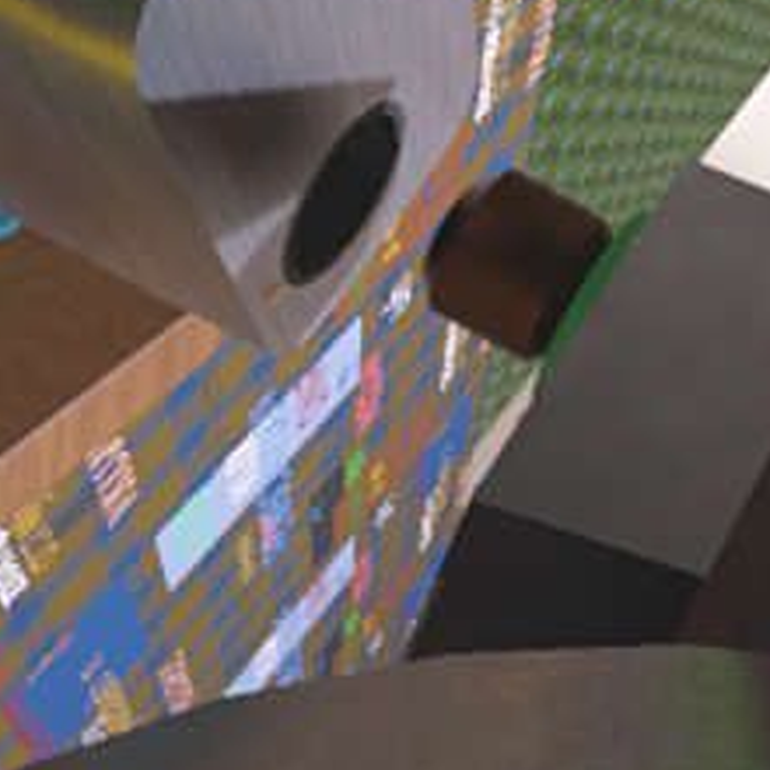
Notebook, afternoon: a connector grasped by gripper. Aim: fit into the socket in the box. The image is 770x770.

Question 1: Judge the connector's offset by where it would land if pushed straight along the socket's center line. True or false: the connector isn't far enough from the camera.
False
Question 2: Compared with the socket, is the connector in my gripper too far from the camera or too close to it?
It's too far from the camera.
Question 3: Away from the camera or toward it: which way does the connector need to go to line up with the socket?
toward
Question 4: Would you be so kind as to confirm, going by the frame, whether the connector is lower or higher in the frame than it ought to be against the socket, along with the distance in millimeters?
Higher, 1.7 mm
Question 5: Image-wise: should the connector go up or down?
Down
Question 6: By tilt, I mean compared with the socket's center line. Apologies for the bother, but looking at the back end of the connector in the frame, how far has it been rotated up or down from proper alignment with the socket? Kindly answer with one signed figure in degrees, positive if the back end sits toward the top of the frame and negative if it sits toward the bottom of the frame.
-2°
